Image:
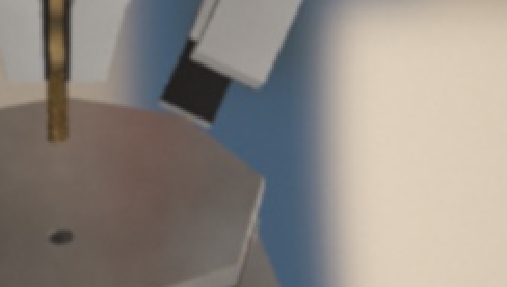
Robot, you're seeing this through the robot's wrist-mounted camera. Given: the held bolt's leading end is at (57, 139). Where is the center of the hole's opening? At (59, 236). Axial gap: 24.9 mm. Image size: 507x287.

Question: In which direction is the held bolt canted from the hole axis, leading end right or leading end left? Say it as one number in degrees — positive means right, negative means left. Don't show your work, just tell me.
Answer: 0
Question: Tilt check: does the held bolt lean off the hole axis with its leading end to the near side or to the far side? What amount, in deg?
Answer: 0 degrees
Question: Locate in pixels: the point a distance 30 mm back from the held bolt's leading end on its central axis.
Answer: (55, 11)
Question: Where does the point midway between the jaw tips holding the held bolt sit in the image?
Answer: (56, 39)
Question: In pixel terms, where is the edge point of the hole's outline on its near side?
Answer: (60, 243)
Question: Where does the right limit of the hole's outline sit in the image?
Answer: (71, 236)
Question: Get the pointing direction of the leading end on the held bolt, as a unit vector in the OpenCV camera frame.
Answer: [-0.03, 0.88, 0.48]
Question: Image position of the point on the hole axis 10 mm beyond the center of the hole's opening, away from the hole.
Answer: (59, 201)
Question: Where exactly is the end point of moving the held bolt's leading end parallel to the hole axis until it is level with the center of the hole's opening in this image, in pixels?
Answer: (59, 229)
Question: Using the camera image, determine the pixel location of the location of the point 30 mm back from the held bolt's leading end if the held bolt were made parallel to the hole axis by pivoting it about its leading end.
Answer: (55, 11)
